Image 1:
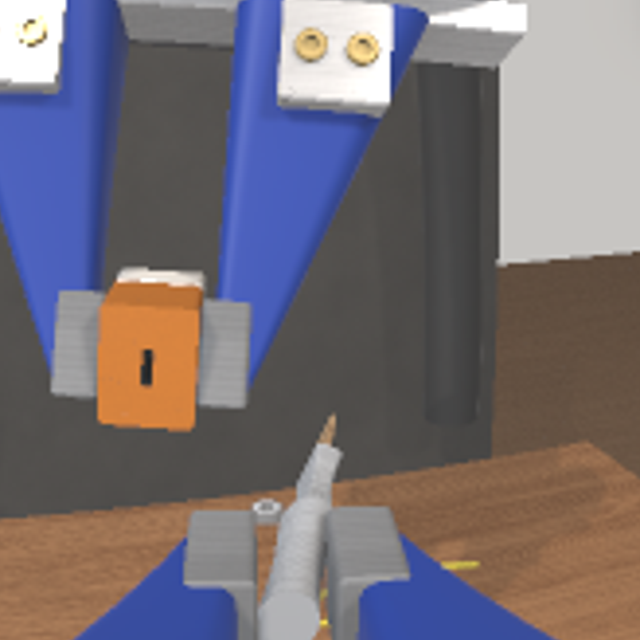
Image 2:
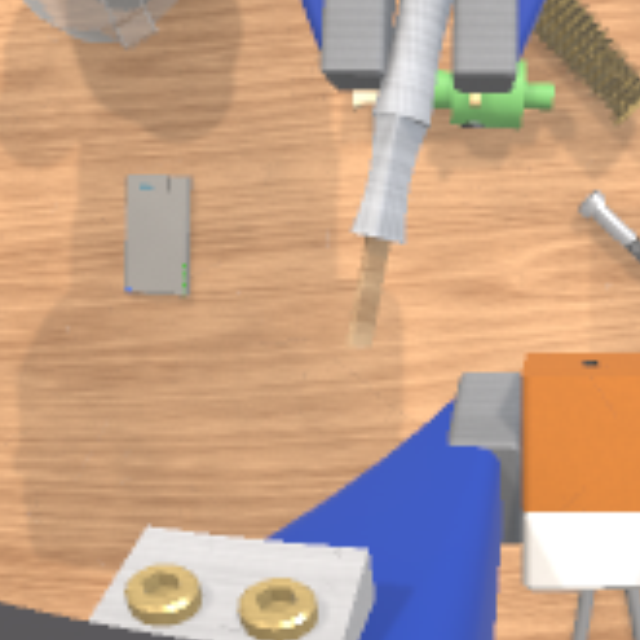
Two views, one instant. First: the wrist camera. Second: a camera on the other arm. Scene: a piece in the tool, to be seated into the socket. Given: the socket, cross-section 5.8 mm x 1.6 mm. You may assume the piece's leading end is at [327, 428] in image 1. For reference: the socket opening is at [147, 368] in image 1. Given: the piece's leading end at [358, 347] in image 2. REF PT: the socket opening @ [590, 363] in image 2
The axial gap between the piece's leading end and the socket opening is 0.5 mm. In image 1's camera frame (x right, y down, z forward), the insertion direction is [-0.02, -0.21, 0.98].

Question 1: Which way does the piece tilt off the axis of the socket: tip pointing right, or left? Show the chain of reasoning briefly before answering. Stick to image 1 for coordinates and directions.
Tip at [327, 428]
30 mm back along its center line: [305, 531]
If it were straight, that would be at [347, 521]
The difference has a component of 40.3 px left
At about 8.02 px/mm, that's 40.3 / 8.02 = 5.0 mm
Its back end leans asin(5.0 / 30) = 10° that way, so its tip points right
So: right
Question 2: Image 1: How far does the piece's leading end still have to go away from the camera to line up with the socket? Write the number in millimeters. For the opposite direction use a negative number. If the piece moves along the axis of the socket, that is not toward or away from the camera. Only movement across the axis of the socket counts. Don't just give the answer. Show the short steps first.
Image 1: tip at [327, 428], socket at [147, 368]
Image 2: tip at [358, 347], socket at [590, 363]
Let g be the gap along the axis, d the offset away from image 1's camera, and s the offset to the right in image 1
s ≈ 27.7 mm
In image 1 it looks 0.7 mm out along the axis: 0.34 g + 0.9 d - 0.27 s = 0.7
In image 2 it looks 1.4 mm out along the axis: 0.99 g + 0.14 d - 0.01 s = 1.4
Solving: g = 0.4 mm, d = 8.9 mm
So: -8.9
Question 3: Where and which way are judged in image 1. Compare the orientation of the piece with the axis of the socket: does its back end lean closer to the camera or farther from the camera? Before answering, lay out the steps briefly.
Tip at [327, 428]
30 mm back along its center line: [305, 531]
If it were straight, that would be at [347, 521]
The difference has a component of 12.0 px farther from the camera
At about 7.02 px/mm, that's 12.0 / 7.02 = 1.7 mm
Its back end leans asin(1.7 / 30) = 3° that way, so its tip points closer to the camera
So: farther
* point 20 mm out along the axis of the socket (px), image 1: [131, 418]
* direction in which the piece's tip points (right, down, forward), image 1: [0.15, -0.25, 0.96]
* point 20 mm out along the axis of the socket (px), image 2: [590, 186]
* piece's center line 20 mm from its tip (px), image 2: [387, 188]
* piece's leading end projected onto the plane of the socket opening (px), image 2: [358, 350]
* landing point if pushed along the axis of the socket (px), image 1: [327, 427]
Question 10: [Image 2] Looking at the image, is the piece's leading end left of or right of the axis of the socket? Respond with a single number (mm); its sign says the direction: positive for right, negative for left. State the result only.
-27.2
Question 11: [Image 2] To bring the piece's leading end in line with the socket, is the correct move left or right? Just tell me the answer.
right
